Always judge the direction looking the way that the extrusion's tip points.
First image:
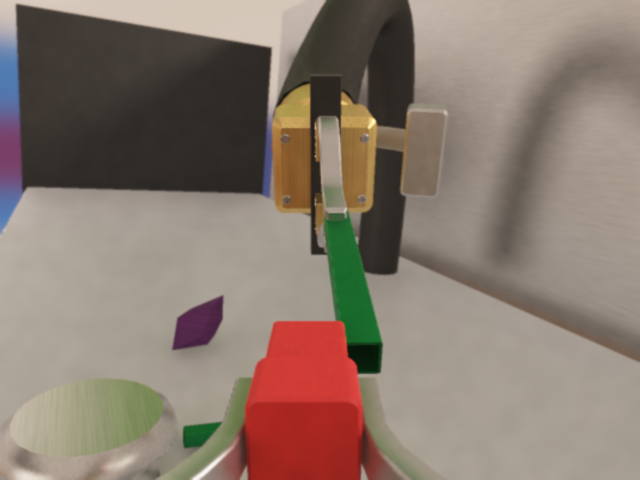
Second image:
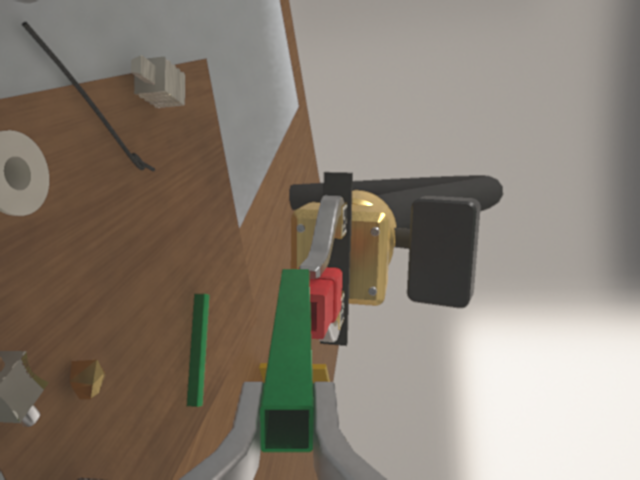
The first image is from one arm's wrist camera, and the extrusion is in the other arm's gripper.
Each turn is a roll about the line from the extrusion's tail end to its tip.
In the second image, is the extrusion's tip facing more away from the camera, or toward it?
away
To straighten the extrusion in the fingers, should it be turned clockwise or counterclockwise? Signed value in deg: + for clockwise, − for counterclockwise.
0
